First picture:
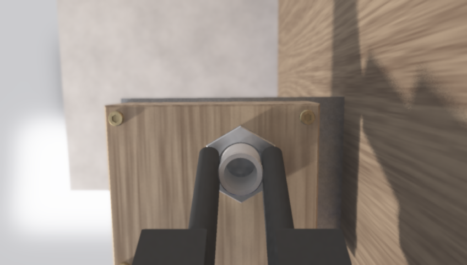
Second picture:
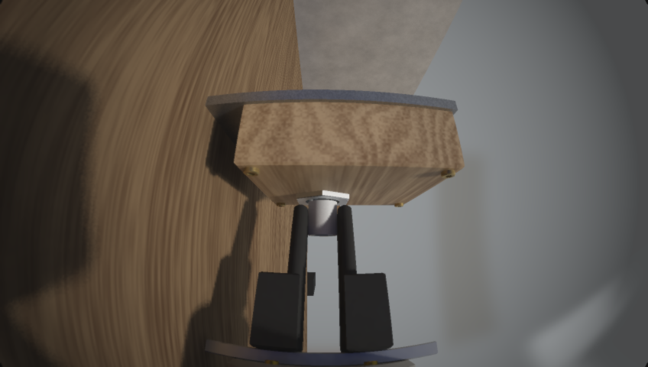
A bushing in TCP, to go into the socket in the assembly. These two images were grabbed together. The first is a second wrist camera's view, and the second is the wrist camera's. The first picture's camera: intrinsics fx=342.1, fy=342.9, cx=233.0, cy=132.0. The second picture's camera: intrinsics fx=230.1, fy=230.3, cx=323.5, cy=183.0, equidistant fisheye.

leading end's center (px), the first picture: (240,162)
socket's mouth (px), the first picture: (240,165)
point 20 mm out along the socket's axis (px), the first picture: (240,177)
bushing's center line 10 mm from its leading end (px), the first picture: (240,168)
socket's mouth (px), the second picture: (322,202)
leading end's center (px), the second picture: (322,202)
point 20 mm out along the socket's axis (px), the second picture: (322,237)
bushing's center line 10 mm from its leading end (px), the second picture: (322,220)
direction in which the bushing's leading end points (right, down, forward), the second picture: [0.00, -0.96, 0.28]
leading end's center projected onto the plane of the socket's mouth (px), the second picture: (322,202)
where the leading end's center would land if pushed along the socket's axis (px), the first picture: (240,162)
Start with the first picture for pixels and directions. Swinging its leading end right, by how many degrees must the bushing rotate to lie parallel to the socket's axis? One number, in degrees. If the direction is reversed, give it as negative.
0
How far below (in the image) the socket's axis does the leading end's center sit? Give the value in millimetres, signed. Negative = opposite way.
-1.0
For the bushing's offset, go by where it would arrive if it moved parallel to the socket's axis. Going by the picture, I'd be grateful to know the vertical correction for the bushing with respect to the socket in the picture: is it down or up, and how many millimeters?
Down, 1.0 mm
